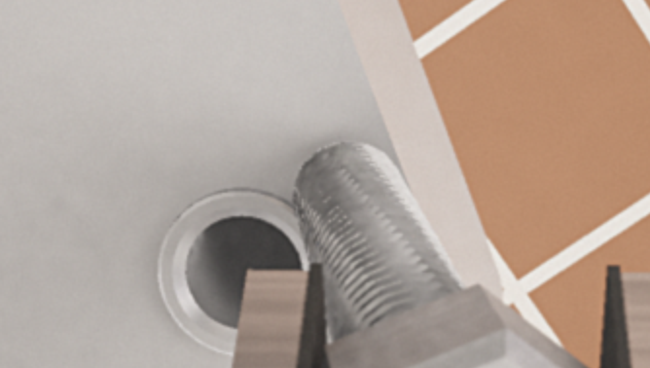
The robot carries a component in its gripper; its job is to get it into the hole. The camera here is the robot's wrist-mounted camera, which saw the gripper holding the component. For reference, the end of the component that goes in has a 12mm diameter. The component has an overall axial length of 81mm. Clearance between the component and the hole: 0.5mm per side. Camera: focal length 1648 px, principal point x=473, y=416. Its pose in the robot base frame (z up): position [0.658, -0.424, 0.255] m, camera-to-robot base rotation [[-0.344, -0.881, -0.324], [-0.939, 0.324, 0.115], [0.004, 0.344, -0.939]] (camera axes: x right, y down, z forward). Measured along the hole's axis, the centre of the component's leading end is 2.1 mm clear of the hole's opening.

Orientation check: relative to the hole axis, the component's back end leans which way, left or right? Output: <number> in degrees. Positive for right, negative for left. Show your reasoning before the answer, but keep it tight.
Tip at x=347, y=194
50 mm back along its center line: x=411, y=342
If it were straight, that would be at x=303, y=334
The difference has a component of 106.8 px right
At about 12.83 px/mm, that's 106.8 / 12.83 = 8.3 mm
Its back end leans asin(8.3 / 50) = 10° that way, so its tip points left
=> 10
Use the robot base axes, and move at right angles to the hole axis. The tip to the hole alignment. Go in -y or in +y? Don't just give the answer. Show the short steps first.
Move right ≈ -11.8 mm, along [-0.34, -0.94, 0.00]
Move down in the image ≈ 9.6 mm, along [-0.94, 0.34, 0.00]
y: -11.8 × -0.94 + 9.6 × 0.34 = 14.4 mm
=> +y
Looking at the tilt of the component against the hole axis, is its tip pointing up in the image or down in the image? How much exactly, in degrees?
up, 1°
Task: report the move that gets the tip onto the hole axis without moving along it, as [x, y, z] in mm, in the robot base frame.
[-4.9, 14.3, 0.0]
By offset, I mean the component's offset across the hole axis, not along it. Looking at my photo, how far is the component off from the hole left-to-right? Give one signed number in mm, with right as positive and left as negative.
+11.8 mm
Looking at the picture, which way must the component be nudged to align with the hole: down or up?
Down
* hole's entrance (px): x=243, y=276
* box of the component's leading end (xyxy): [292, 140, 400, 246]
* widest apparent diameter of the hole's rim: 120 px
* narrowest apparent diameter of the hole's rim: 113 px
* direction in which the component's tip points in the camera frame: [-0.17, -0.36, 0.92]
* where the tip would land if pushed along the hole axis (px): x=348, y=190
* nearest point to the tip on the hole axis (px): x=240, y=281
